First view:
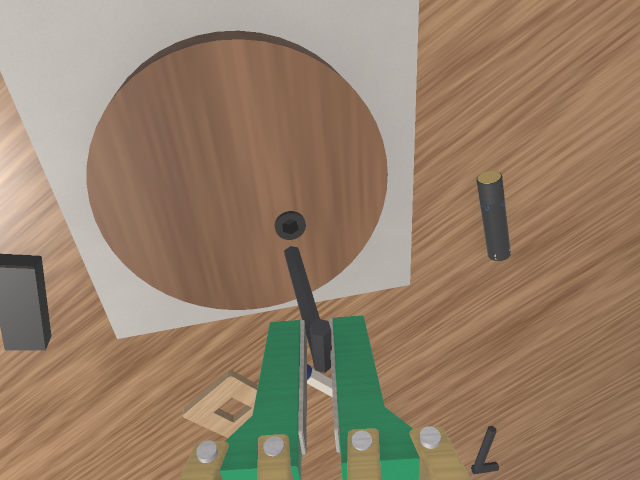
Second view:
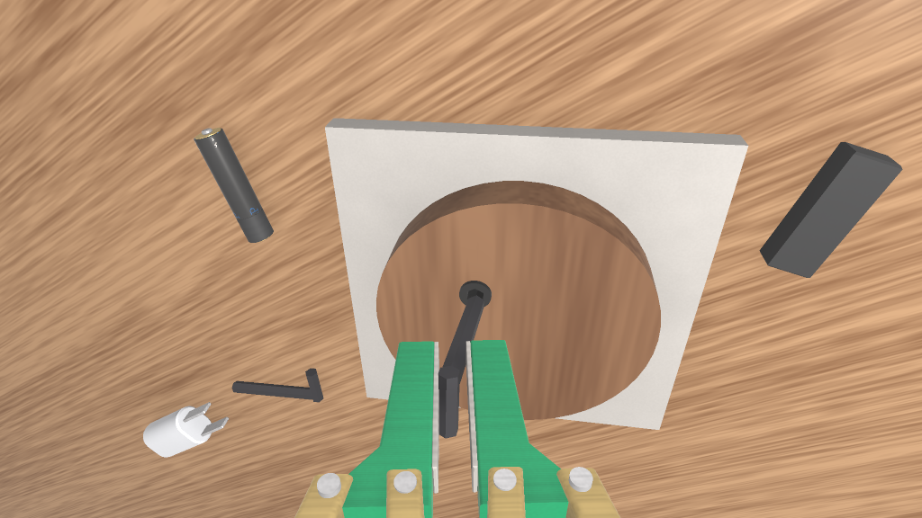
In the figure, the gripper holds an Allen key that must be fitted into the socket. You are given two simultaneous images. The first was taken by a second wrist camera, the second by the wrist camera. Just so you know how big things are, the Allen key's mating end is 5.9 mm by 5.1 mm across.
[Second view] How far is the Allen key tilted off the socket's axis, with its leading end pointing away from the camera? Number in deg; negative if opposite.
11
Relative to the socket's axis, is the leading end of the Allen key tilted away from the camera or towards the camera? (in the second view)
Away
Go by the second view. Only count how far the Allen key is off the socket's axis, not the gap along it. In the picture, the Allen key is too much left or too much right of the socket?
Too much right
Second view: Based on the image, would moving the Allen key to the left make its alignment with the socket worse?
No
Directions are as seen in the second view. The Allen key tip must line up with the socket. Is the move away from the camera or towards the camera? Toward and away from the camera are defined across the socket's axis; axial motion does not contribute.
Away
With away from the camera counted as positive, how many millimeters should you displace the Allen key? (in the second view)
4.7 mm
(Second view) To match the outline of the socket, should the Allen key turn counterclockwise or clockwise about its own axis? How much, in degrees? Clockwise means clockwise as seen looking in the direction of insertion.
0 degrees
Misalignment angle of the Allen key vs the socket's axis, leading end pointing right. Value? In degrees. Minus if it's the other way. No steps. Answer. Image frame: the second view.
4
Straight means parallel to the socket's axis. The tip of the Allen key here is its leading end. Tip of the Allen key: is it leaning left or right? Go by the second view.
Right.
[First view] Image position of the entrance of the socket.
(290, 226)
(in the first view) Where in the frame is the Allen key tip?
(291, 251)
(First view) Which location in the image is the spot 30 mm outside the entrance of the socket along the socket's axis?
(303, 275)
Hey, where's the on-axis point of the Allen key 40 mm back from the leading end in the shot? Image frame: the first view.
(318, 345)
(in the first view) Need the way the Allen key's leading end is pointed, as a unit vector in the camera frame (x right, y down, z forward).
[-0.24, -0.68, 0.69]
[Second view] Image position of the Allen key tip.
(476, 302)
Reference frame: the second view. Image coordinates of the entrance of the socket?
(475, 296)
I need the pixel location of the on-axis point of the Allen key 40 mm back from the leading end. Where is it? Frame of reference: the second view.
(452, 371)
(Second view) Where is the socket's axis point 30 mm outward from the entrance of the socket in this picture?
(463, 357)
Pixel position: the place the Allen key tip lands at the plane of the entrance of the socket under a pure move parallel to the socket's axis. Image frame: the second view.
(479, 286)
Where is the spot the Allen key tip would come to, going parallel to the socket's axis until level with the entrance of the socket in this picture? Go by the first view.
(288, 237)
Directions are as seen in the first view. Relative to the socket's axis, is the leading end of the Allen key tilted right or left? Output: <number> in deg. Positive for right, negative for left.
-1
